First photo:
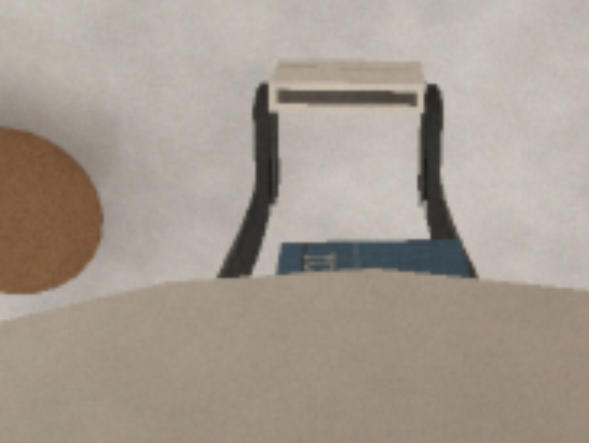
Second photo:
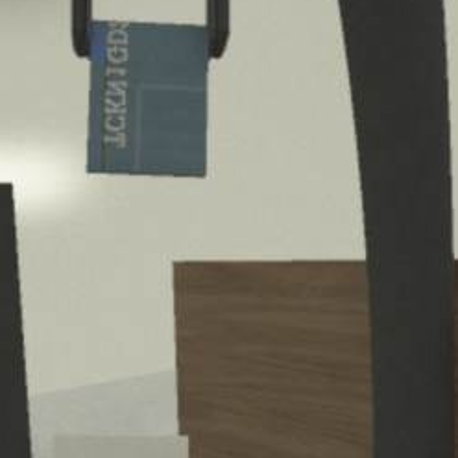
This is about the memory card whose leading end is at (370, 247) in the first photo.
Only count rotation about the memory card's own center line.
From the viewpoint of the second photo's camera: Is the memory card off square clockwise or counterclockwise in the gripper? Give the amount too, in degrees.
2° clockwise

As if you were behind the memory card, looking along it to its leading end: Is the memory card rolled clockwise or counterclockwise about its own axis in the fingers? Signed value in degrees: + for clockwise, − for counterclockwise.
-2
